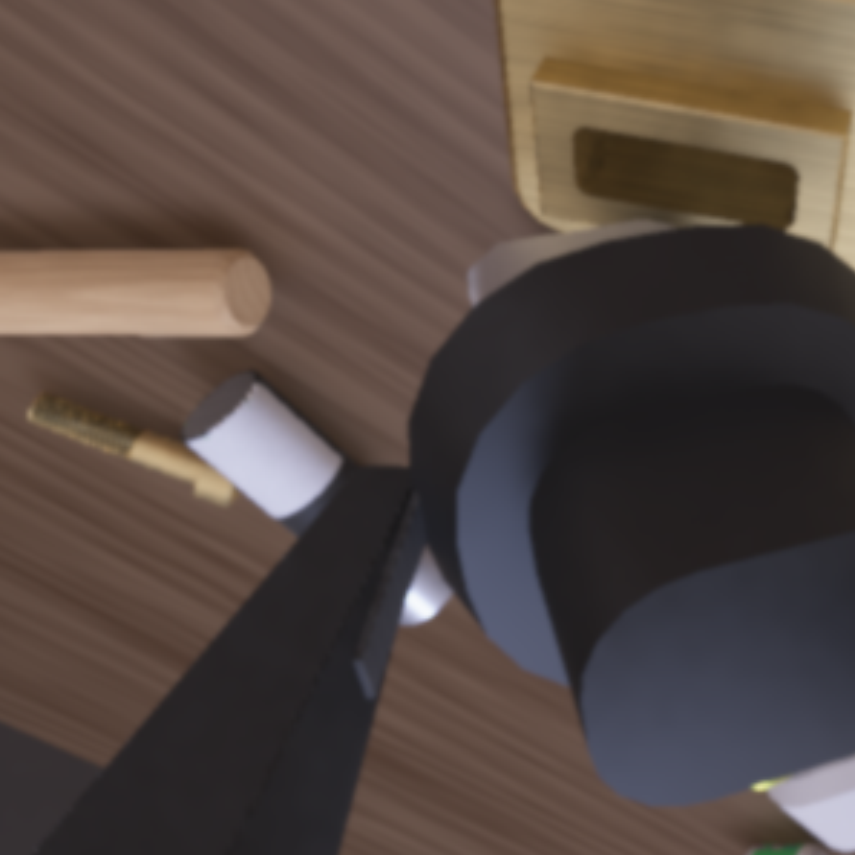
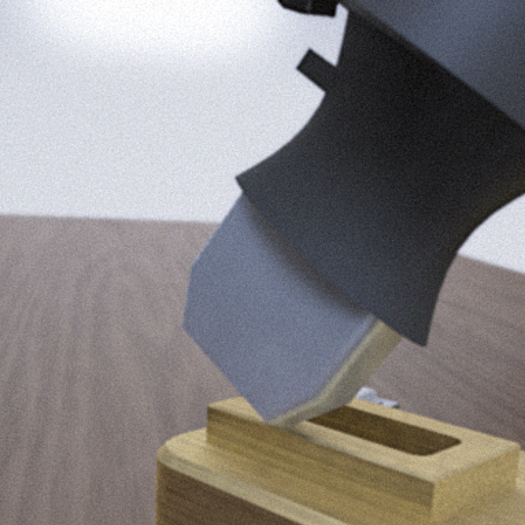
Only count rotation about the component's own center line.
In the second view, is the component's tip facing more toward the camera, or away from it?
away
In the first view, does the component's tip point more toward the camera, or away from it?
away
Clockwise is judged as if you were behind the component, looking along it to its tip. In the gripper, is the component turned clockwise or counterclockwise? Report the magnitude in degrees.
counterclockwise, 4 deg
